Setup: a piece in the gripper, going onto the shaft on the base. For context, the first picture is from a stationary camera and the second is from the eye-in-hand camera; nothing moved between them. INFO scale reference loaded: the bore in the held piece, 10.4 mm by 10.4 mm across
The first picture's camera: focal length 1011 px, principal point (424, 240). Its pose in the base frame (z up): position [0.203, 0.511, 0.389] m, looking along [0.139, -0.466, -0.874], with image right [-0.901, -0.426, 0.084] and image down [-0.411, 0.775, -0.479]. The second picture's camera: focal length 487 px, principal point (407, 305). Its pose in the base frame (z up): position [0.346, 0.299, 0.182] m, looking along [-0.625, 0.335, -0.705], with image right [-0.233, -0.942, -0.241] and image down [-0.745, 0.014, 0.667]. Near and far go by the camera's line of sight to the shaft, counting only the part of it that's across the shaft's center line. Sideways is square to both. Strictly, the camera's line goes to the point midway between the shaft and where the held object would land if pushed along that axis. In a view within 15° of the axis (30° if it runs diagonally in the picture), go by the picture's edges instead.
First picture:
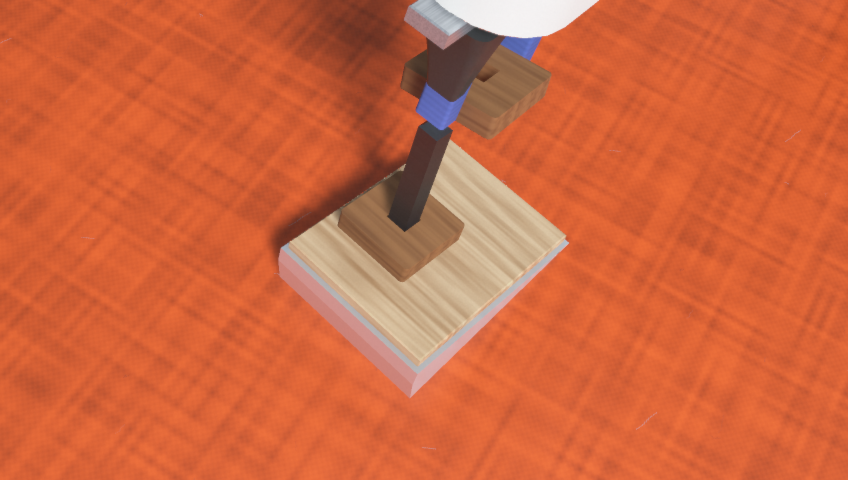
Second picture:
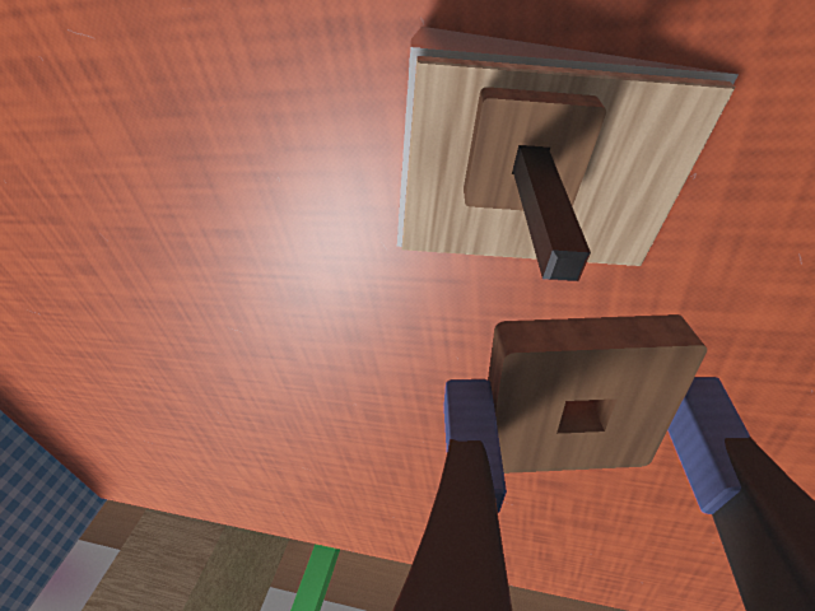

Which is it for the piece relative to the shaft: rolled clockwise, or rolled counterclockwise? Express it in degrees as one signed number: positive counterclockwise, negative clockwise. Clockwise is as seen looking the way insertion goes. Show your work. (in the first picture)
Across its leading end, its midline runs from (429, 66) to (518, 117)
Matched to the shaft, that would run from (432, 64) to (516, 119)
So it's rolled about 5° counterclockwise
So: 5
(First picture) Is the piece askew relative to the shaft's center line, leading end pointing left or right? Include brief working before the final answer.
Leading end at (473, 91)
10 mm back along its center line: (479, 67)
If it were straight, that would be at (481, 70)
The difference has a component of 2.3 px left
At about 2.95 px/mm, that's 2.3 / 2.95 = 0.8 mm
Its rear end leans asin(0.8 / 10) = 5° that way, so its leading end points right
So: right
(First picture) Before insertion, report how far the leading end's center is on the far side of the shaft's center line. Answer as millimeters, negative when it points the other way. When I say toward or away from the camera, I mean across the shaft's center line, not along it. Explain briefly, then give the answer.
The first picture: leading end at (473, 91), shaft at (436, 125)
The second picture: leading end at (571, 383), shaft at (567, 269)
Let g be the gap along the axis, d the offset away from the first picture's camera, and s the offset to the right in the first picture
s ≈ 8.1 mm
In the first picture it looks 15.4 mm out along the axis: 0.73 g + 0.69 d - 0.01 s = 15.4
In the second picture it looks -6.7 mm across the axis (right is positive): 1.0 d - 0.06 s = -6.7
Solving: g = 27.1 mm, d = -6.2 mm
So: -6.2
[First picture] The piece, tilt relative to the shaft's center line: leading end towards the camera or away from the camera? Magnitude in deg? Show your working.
Leading end at (473, 91)
10 mm back along its center line: (479, 67)
If it were straight, that would be at (481, 70)
The difference has a component of 2.0 px away from the camera
At about 1.91 px/mm, that's 2.0 / 1.91 = 1.0 mm
Its rear end leans asin(1.0 / 10) = 6° that way, so its leading end points towards the camera
So: 6° towards
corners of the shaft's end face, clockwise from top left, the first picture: (424, 124), (435, 116), (449, 127), (437, 135)
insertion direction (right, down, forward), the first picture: [-0.24, 0.60, 0.76]
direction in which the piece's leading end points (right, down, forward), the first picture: [-0.19, 0.70, 0.69]
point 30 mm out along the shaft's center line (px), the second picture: (599, 365)
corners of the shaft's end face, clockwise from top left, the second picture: (557, 257), (585, 259), (576, 280), (549, 279)
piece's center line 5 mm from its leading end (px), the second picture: (579, 400)
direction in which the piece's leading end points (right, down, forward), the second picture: [-0.05, -0.61, 0.79]
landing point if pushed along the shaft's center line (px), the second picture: (548, 298)
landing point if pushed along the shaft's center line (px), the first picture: (453, 144)
